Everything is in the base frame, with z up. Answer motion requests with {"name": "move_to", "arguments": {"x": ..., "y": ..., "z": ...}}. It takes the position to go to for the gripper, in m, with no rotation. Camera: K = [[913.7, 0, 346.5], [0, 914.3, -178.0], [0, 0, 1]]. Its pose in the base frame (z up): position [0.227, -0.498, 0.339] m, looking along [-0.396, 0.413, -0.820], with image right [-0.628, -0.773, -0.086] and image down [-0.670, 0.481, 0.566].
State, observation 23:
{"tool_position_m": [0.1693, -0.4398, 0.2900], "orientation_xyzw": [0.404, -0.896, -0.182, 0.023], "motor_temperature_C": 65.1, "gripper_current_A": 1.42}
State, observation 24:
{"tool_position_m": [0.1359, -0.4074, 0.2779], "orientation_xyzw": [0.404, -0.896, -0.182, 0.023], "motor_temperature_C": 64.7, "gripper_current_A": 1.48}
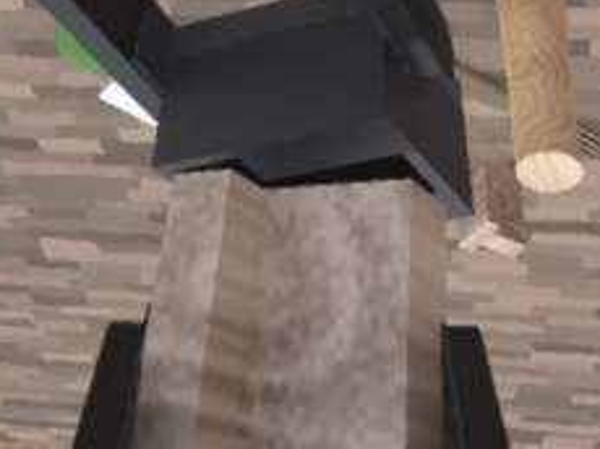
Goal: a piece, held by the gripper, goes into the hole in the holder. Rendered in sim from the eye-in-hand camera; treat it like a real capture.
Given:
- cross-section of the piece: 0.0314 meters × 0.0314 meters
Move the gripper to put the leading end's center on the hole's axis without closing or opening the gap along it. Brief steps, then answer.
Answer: Now at [0.1359, -0.4074, 0.2779]
Move by [-0.0072, 0.0075, -0.0019]
x: 0.1359 - 0.0072 = 0.1287
y: -0.4074 + 0.0075 = -0.3999
z: 0.2779 - 0.0019 = 0.2760
Answer: {"name": "move_to", "arguments": {"x": 0.1287, "y": -0.3999, "z": 0.2760}}
